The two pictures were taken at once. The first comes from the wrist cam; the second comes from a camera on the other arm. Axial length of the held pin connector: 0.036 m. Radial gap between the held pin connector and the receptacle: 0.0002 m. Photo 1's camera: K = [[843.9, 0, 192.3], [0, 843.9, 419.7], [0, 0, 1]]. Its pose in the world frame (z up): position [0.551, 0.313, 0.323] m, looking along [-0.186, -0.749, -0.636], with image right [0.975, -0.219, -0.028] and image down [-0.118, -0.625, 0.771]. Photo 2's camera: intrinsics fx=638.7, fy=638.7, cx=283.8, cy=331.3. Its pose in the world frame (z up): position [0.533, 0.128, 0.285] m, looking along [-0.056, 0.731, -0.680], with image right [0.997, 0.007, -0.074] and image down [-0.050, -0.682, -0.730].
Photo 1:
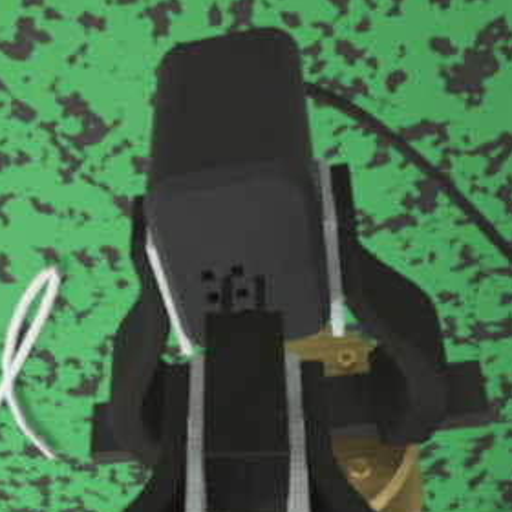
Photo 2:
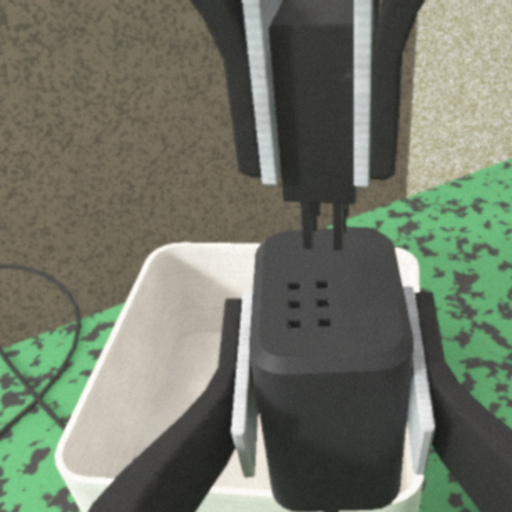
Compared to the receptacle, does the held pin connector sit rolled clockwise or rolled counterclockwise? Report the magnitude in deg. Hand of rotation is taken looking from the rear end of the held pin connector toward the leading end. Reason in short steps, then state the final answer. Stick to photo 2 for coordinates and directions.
Across its leading end, its midline runs from (308, 229) to (346, 230)
Matched to the receptacle, that would run from (308, 230) to (346, 228)
So it's rolled about 9° clockwise
Answer: Clockwise, 9°

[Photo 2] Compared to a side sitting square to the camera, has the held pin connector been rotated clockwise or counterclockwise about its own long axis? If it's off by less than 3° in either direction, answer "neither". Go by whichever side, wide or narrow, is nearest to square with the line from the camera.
Clockwise

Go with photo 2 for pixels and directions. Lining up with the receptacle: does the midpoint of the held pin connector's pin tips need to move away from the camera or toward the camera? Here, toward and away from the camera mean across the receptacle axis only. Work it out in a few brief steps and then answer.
Photo 2: leading end at (327, 229), receptacle at (309, 302)
Photo 1: leading end at (243, 303), receptacle at (228, 295)
Let g be the gap along the axis, d the offset away from photo 2's camera, and s the offset to the right in photo 2
s ≈ 3.8 mm
In photo 2 it looks 12.4 mm out along the axis: 0.76 g + 0.65 d - 0.01 s = 12.4
In photo 1 it looks 1.2 mm out along the axis: 0.68 g - 0.72 d - 0.13 s = 1.2
Solving: g = 10.2 mm, d = 7.2 mm
Answer: Toward
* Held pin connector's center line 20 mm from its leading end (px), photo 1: (245, 397)
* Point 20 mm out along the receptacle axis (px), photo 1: (228, 381)
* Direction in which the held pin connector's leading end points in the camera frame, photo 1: [0.03, -0.78, 0.63]
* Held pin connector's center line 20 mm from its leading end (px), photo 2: (323, 119)
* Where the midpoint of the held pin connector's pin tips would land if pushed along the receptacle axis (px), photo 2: (328, 276)
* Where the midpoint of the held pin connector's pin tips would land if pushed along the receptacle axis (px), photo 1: (242, 261)

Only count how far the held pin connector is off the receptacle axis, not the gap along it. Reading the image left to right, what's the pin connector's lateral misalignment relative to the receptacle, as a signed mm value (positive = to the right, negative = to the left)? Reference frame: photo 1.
+2.5 mm
